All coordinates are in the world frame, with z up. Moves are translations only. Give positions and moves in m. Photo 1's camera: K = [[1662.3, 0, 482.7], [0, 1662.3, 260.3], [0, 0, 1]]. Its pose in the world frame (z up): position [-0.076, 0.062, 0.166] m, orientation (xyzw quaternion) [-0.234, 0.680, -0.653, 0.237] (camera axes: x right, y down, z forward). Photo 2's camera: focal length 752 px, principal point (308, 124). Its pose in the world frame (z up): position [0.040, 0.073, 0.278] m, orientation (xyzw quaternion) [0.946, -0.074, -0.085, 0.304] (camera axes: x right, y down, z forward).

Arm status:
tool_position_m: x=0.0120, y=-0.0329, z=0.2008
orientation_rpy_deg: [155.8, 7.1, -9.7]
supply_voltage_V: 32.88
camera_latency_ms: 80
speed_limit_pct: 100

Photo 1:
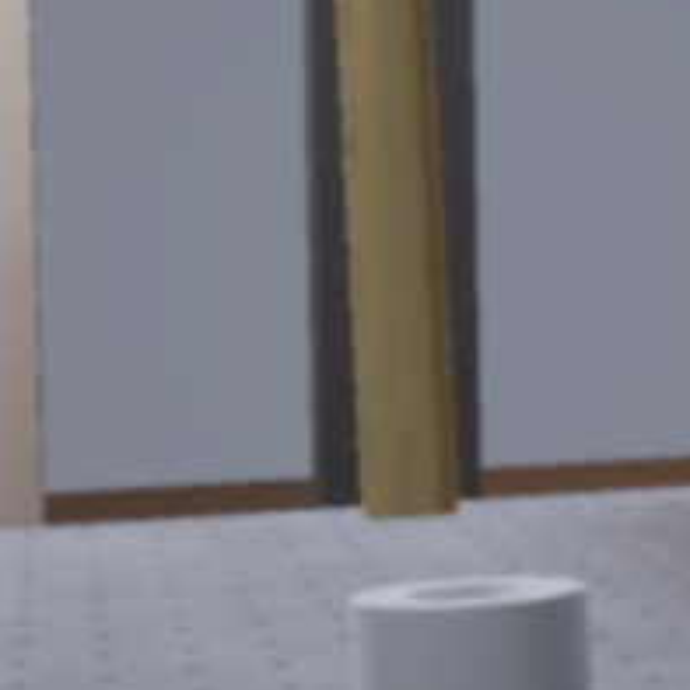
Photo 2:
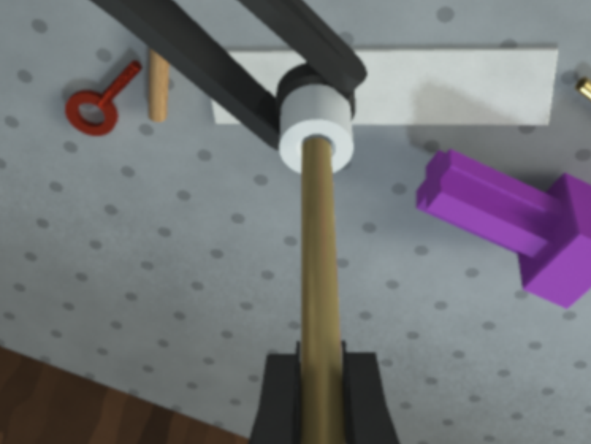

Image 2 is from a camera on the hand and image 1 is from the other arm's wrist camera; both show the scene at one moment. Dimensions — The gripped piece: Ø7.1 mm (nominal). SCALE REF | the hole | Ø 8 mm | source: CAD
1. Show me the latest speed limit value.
100%
